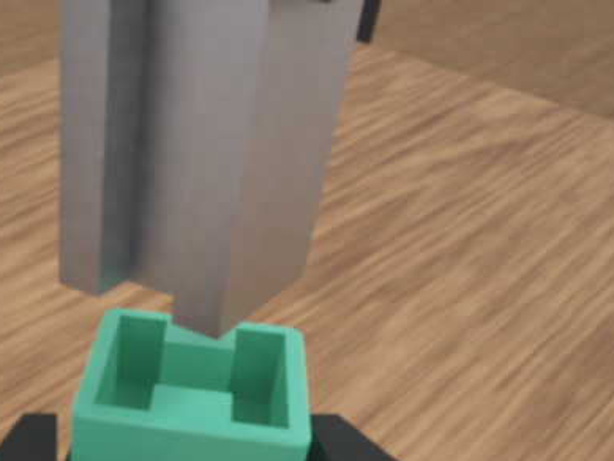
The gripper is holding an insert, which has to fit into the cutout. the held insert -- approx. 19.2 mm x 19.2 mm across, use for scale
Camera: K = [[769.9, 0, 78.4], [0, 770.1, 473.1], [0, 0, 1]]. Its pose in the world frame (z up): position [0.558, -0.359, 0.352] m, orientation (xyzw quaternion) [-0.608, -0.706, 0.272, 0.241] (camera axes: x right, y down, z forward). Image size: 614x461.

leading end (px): (183, 279)
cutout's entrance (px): (196, 366)
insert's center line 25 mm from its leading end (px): (214, 11)
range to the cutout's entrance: 8.7 cm
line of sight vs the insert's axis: 66°
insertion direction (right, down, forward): [-0.03, 0.77, 0.63]
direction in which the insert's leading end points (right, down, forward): [-0.02, 0.78, 0.63]
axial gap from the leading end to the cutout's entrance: 8 mm
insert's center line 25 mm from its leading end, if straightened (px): (216, 11)
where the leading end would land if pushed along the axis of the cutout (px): (175, 346)
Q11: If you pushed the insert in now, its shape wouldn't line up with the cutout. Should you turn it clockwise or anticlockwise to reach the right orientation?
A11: Turn it anticlockwise.
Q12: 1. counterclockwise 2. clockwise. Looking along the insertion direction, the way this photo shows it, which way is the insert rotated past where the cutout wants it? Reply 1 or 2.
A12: 2
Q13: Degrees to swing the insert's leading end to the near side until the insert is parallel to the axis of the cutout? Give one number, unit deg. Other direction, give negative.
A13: 0
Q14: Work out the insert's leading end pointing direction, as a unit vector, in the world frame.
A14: [0.15, 0.01, -0.99]
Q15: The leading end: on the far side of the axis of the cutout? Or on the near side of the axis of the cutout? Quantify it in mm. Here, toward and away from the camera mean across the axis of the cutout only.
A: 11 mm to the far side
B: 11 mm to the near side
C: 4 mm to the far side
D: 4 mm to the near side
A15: C
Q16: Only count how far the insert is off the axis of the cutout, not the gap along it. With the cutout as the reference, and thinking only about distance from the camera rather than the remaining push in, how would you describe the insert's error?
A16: Further from the camera than the target
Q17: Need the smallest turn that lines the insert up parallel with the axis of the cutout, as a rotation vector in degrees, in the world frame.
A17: [-1, 0, 0]
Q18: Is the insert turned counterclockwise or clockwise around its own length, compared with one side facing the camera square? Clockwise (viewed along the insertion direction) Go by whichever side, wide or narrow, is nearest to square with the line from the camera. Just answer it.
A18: clockwise
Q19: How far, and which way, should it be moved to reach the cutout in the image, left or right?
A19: 3 mm right
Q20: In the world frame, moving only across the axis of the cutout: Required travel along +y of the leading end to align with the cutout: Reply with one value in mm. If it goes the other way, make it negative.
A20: 3
